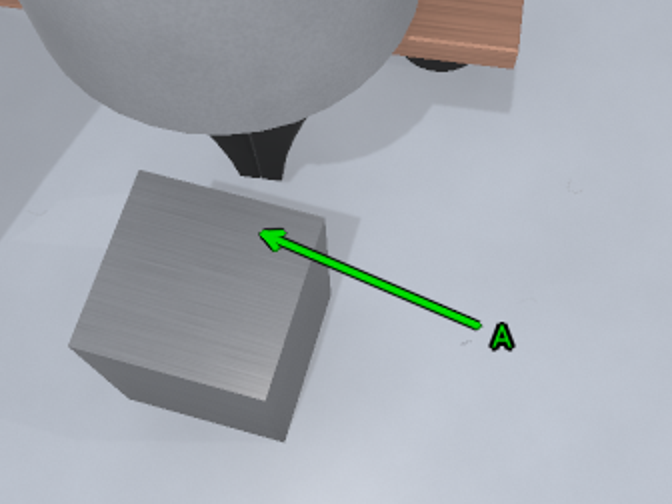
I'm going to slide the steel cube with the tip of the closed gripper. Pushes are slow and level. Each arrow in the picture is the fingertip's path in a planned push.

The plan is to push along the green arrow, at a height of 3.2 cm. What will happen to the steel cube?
It slides, and turns counterclockwise by about 35° (seen from above).

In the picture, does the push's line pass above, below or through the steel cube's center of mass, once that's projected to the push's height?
Above it

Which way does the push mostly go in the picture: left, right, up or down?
left

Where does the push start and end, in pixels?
From [477, 325] to [264, 234]
